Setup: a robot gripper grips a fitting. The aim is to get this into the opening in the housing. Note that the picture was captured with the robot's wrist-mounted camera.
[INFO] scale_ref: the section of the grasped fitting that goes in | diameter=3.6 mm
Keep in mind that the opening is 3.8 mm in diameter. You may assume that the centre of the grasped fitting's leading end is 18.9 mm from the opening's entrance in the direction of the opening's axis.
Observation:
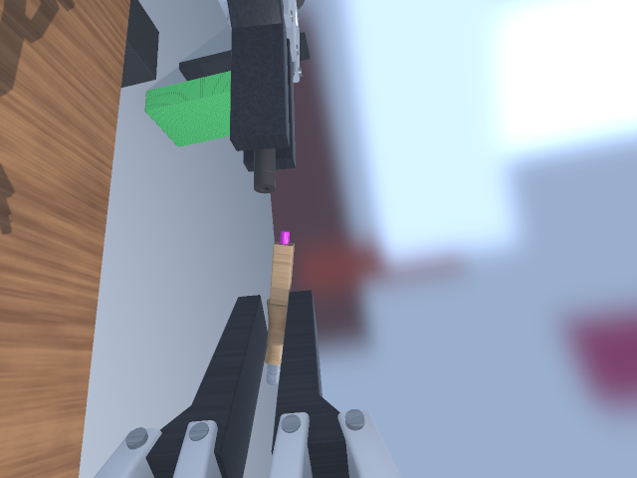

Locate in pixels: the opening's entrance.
(264, 189)
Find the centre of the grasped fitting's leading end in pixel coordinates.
(285, 231)
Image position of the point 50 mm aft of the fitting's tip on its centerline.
(276, 345)
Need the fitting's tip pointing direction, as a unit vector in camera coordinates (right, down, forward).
[0.09, -0.98, -0.19]
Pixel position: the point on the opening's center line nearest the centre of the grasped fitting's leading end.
(264, 232)
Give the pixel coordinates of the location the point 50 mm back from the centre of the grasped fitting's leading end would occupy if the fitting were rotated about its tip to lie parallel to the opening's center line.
(287, 363)
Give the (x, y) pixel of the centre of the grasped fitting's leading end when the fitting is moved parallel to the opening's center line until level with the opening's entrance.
(284, 188)
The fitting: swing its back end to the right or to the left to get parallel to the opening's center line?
Right
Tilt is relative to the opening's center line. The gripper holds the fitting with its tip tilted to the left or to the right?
The tip is tilted to the right.
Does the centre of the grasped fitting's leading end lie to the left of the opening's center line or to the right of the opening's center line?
Right
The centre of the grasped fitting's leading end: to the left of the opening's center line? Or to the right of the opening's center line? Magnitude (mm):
Right, 8.2 mm
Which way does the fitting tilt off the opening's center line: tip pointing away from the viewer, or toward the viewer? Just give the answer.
Toward
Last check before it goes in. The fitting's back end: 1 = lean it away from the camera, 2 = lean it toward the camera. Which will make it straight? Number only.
2
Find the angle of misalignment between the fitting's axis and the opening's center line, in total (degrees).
28°
